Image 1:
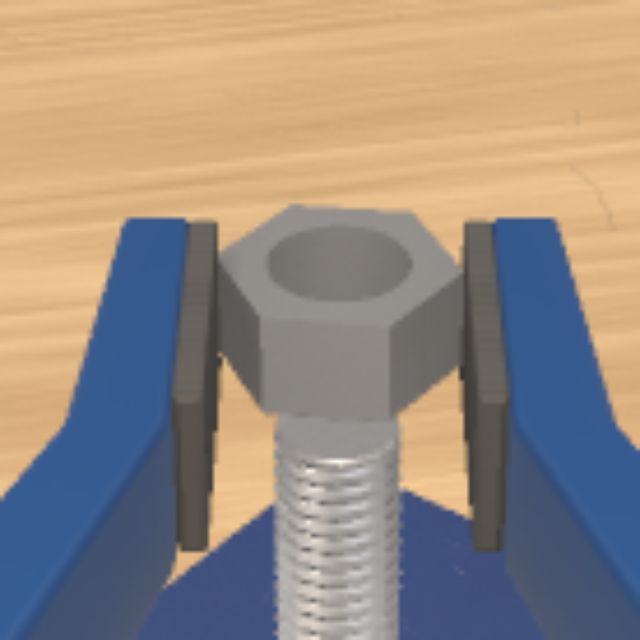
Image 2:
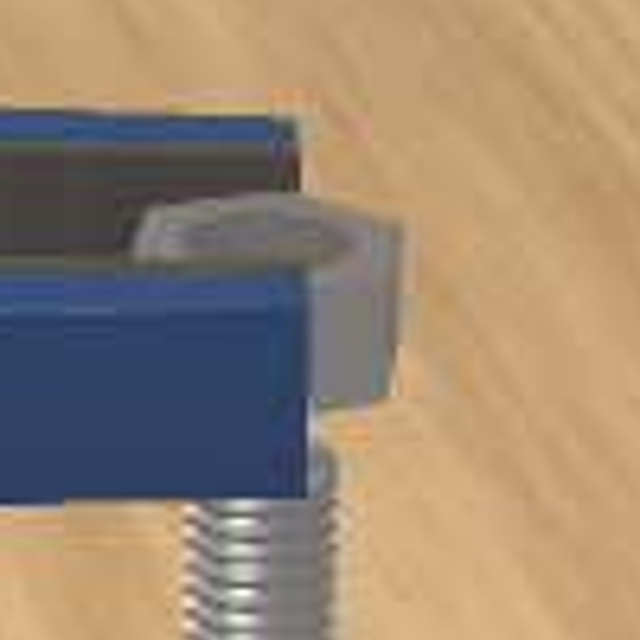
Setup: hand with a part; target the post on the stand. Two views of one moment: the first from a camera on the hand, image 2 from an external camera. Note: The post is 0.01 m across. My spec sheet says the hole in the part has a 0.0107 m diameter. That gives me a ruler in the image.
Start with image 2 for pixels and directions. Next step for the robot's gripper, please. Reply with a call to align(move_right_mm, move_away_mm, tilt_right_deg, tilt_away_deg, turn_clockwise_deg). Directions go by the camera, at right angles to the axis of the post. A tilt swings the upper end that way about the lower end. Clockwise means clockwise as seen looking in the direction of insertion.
align(-0.1, 0.1, 0, 0, 0)
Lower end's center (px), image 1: (339, 359)
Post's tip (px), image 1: (337, 424)
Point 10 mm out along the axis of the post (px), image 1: (337, 314)
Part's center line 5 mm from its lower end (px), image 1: (339, 303)
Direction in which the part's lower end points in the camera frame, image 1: [0.00, 0.87, 0.49]
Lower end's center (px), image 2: (264, 369)
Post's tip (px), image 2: (262, 456)
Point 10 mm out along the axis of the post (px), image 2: (264, 308)
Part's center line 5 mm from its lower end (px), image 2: (265, 294)
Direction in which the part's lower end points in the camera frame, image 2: [-0.04, 0.90, 0.44]
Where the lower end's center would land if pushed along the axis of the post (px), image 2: (263, 457)
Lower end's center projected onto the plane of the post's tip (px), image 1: (339, 424)
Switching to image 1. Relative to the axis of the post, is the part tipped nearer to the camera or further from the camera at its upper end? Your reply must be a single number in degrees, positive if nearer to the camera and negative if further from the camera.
0
